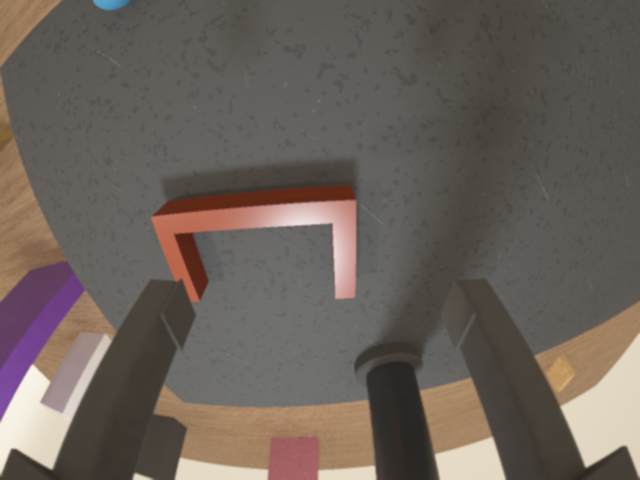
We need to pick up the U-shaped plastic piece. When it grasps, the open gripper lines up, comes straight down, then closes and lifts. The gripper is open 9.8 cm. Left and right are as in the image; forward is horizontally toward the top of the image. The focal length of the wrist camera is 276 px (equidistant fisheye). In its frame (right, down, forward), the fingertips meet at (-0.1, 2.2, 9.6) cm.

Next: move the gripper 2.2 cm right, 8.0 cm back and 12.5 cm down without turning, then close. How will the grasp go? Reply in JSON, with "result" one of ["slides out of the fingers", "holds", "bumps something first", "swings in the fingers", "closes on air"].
{"result": "holds"}

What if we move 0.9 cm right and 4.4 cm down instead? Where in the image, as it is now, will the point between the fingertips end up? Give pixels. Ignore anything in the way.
(336, 237)

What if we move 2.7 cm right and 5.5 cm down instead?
(369, 226)
